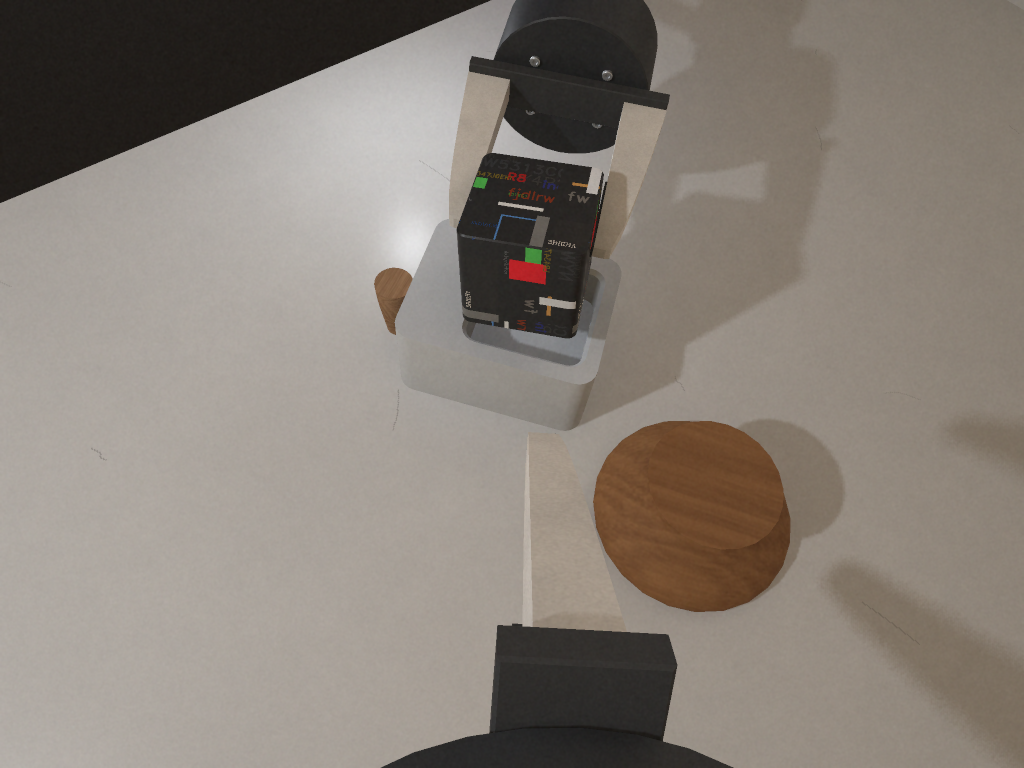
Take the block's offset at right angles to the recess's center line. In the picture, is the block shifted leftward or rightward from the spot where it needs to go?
It's shifted leftward.
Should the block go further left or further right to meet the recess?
right
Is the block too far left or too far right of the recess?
left
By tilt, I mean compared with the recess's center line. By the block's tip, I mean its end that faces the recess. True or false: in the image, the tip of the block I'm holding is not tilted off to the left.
True
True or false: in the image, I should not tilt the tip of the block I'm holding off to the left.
False
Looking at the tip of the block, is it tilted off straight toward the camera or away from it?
Toward
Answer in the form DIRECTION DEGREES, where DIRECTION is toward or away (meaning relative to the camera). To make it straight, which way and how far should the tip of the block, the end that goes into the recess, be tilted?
away 4
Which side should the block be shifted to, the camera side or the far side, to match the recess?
The far side, 1.8 mm.
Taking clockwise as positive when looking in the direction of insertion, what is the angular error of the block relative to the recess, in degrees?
-3°
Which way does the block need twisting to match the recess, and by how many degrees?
Clockwise, 3°
